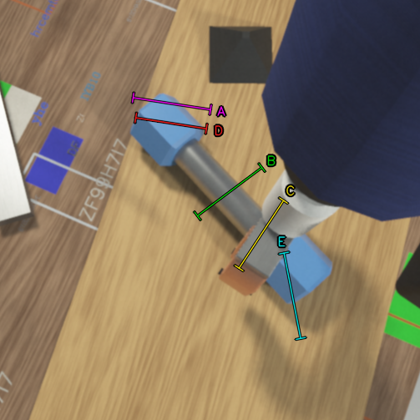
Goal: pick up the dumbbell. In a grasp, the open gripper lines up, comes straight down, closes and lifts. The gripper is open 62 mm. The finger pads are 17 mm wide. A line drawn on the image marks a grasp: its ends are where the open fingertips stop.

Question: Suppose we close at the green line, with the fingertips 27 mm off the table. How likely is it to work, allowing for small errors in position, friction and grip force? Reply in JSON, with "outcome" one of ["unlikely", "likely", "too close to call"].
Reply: {"outcome": "unlikely"}
